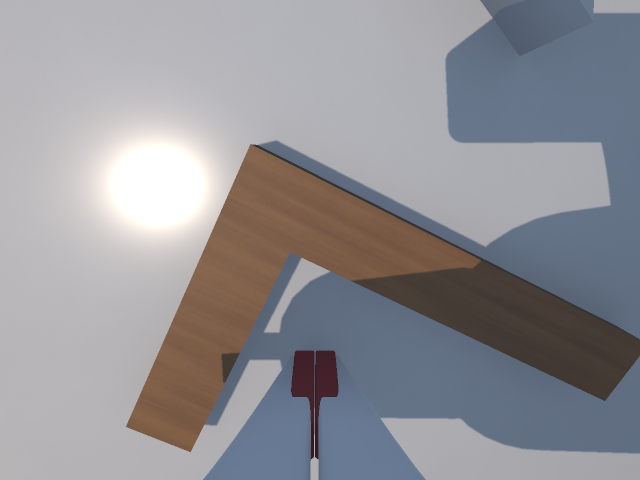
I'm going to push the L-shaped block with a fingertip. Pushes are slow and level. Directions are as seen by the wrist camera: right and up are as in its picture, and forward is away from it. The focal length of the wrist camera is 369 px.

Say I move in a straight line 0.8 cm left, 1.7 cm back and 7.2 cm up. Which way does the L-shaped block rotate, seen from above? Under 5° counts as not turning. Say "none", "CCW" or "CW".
CW

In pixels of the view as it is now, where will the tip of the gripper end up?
(285, 126)

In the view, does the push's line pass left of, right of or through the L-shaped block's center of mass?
Left of it
